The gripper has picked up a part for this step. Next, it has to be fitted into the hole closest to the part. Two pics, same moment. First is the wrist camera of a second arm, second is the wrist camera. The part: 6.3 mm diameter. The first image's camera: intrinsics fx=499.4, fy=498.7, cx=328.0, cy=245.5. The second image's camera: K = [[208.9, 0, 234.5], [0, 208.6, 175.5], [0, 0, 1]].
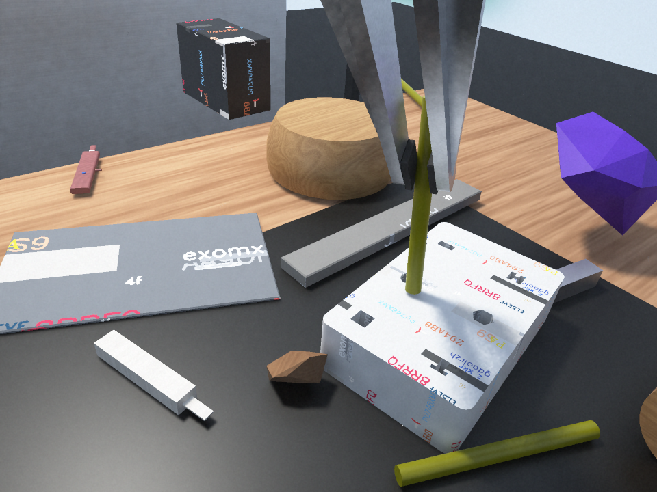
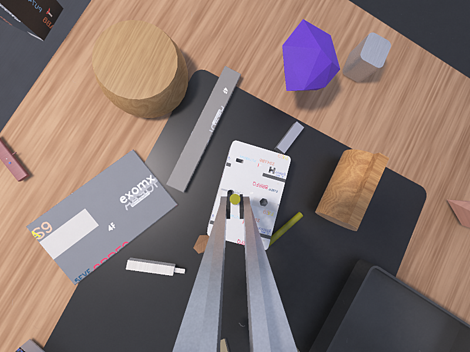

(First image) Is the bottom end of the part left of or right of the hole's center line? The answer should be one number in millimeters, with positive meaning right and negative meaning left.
3

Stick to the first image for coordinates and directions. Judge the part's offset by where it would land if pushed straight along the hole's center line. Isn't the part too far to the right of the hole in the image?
Yes

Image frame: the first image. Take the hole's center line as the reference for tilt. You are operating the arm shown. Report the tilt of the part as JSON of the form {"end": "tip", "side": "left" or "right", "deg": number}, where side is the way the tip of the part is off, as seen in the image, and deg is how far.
{"end": "tip", "side": "right", "deg": 5}

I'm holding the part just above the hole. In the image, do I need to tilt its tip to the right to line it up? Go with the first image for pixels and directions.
No

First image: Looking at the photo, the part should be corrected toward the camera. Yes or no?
No

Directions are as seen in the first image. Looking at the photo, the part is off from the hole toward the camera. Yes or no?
Yes

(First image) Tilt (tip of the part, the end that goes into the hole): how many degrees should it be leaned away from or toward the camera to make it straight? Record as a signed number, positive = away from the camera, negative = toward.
6°

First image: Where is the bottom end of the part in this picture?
(413, 289)

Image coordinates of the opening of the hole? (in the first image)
(408, 278)

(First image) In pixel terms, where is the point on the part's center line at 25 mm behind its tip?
(418, 232)

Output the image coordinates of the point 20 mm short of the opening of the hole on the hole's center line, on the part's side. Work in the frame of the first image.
(417, 237)

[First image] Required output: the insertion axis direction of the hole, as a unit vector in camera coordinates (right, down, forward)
[-0.07, 0.81, 0.58]

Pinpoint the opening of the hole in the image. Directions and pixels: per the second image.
(230, 193)

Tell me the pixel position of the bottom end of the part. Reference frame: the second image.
(234, 201)

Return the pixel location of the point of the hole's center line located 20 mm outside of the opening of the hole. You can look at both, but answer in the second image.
(232, 193)

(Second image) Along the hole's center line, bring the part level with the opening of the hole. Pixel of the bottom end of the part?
(234, 201)

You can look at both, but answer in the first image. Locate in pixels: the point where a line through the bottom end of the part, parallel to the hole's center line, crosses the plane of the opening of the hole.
(412, 292)

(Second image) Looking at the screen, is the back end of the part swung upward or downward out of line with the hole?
upward

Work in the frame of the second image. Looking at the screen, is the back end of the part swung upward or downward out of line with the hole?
upward
